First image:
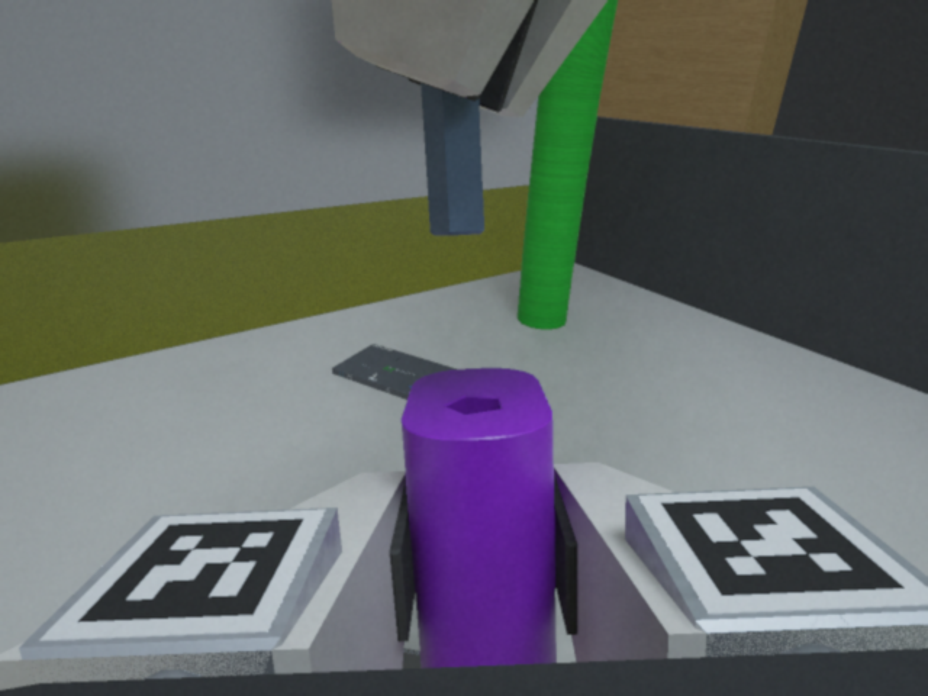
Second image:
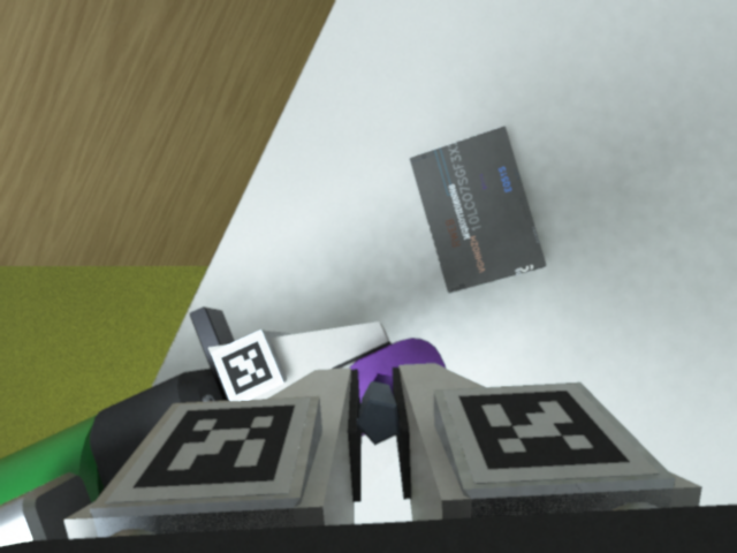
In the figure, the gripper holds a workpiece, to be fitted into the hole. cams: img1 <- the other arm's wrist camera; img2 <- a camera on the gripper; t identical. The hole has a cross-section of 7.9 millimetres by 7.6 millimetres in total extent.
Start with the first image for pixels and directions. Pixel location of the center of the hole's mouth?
(475, 403)
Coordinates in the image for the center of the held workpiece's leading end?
(460, 234)
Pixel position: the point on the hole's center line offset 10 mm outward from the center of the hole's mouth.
(471, 332)
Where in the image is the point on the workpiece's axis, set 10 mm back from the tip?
(455, 150)
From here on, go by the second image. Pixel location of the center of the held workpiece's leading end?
(377, 395)
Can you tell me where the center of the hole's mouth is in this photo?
(383, 386)
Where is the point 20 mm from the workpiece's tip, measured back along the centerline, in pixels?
(378, 407)
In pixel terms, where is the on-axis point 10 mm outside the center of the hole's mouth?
(384, 390)
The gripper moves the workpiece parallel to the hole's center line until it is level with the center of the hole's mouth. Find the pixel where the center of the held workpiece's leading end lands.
(376, 386)
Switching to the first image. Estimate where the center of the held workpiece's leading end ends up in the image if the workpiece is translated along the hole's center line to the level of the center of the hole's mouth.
(469, 408)
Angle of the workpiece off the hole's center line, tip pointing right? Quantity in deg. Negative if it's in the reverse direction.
0.0
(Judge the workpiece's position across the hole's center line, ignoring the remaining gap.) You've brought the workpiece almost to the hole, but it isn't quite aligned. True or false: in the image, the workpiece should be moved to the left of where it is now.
False
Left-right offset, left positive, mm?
0.8 mm
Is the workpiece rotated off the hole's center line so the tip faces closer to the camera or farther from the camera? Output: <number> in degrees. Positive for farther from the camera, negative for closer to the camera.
0.0
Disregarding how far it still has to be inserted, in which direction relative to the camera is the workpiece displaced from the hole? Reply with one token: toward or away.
toward
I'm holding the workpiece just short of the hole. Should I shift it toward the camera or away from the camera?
I should shift it away from the camera.
